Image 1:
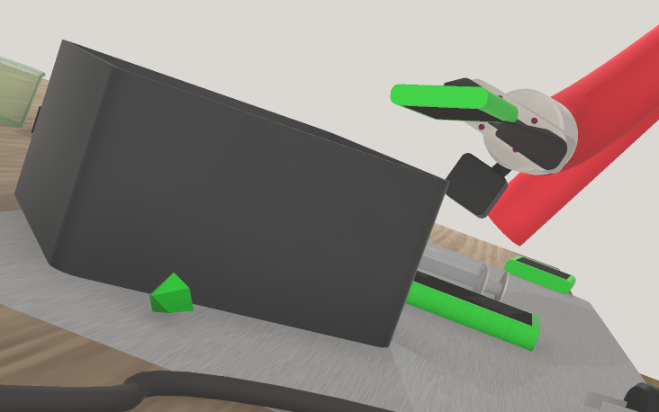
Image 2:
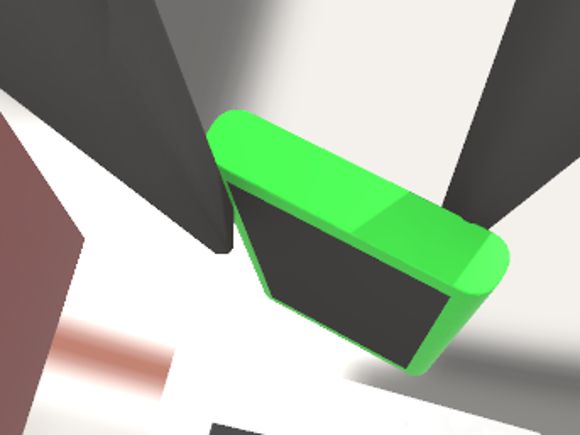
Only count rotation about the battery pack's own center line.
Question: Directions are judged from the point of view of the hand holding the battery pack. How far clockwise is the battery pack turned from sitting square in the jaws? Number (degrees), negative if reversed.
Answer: +29

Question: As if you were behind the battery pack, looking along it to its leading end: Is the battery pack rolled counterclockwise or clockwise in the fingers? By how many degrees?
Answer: Clockwise, 29°

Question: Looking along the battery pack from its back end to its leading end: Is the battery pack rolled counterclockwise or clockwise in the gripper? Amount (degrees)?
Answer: Clockwise, 29°

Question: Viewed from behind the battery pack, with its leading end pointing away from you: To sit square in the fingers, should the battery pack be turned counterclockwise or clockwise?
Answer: Counterclockwise
